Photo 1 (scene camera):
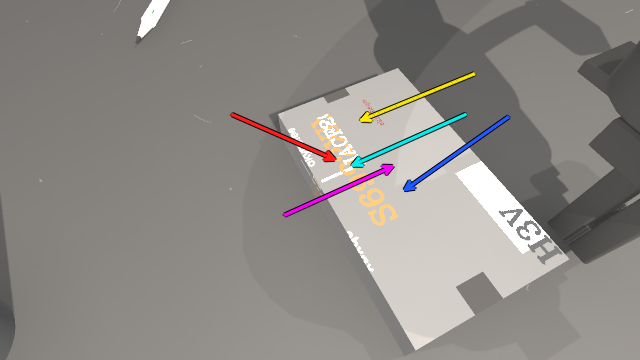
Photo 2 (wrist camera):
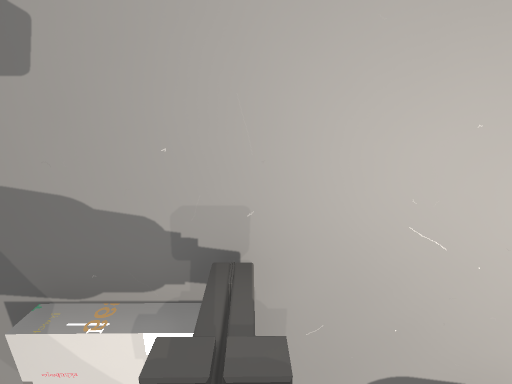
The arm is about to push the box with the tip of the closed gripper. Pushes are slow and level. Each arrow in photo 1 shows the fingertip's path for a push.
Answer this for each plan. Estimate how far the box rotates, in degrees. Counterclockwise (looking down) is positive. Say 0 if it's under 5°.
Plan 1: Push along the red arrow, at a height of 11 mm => -17
